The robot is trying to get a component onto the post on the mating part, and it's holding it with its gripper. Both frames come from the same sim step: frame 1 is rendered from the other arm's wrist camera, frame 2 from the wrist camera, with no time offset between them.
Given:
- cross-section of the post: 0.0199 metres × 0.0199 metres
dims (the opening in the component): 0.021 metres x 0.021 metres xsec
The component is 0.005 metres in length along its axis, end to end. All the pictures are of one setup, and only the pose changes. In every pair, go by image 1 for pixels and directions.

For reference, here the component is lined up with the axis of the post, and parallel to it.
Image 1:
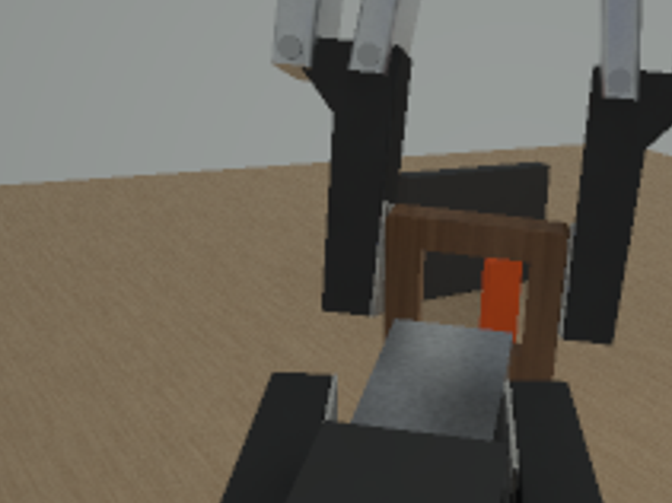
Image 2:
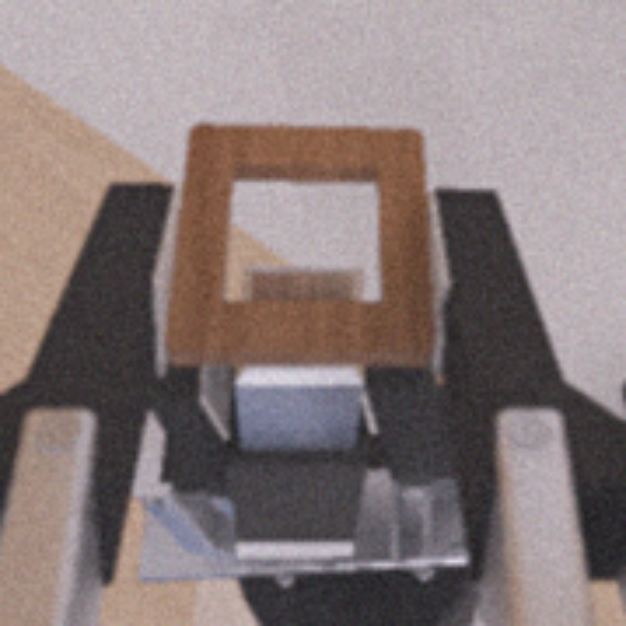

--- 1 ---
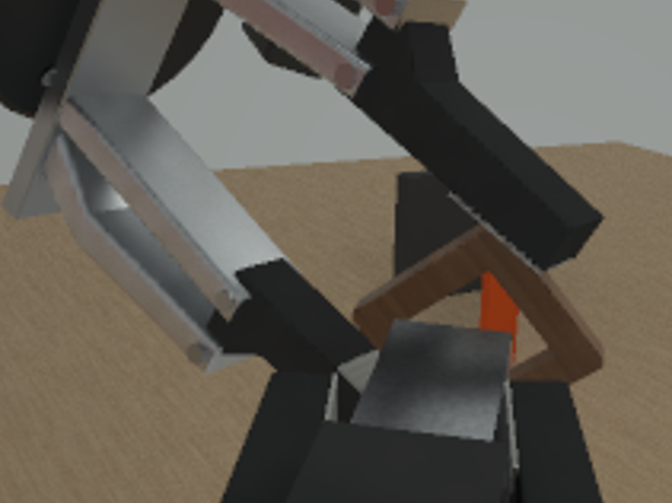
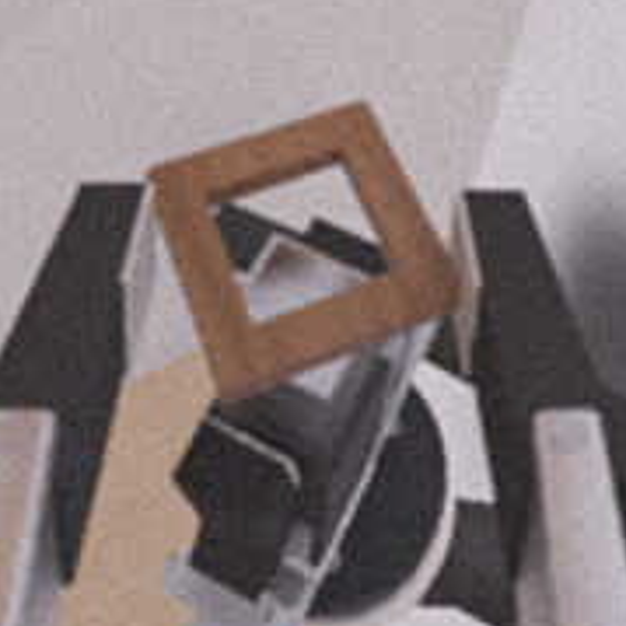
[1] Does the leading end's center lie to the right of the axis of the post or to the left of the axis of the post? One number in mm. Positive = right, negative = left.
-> 2.8

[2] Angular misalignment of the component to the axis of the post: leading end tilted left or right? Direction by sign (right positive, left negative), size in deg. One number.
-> 0

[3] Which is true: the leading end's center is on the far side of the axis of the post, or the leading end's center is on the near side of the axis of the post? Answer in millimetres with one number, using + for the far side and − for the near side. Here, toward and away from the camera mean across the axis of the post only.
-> 1.0

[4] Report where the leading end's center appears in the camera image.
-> (477, 340)

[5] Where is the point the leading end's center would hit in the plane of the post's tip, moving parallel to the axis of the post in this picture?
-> (466, 380)

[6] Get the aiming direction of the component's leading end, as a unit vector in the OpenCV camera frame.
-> [-0.10, 0.43, -0.90]

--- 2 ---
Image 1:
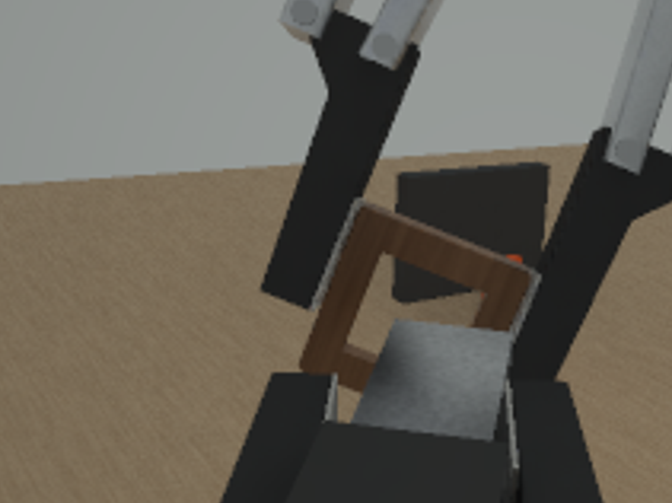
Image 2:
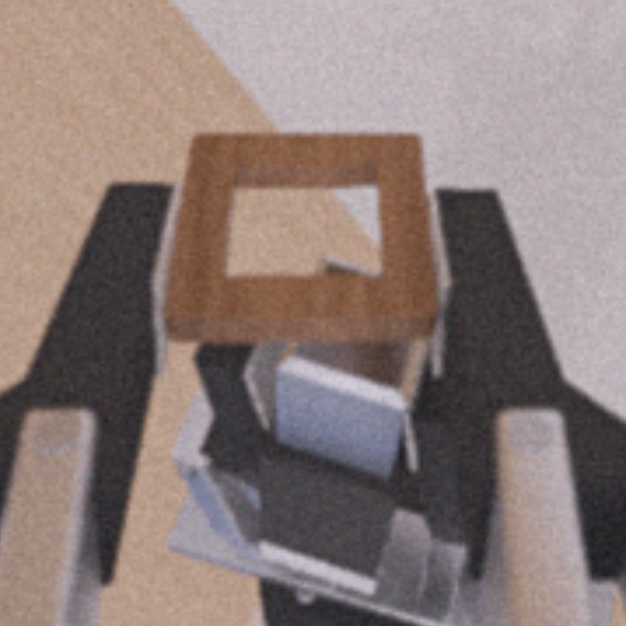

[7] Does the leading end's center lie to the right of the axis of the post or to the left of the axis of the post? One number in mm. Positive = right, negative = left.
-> -9.4

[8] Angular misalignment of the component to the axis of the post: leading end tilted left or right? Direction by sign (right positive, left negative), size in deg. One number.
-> 3

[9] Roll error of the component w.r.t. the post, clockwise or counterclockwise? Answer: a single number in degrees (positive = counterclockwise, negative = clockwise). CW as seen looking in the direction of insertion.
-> 18

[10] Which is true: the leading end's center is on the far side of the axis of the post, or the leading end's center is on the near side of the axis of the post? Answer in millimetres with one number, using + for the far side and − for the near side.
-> 3.8

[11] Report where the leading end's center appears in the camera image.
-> (413, 322)

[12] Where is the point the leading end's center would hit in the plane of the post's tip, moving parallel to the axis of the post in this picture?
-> (394, 371)

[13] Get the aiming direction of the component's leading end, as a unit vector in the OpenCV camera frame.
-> [0.03, 0.24, -0.97]
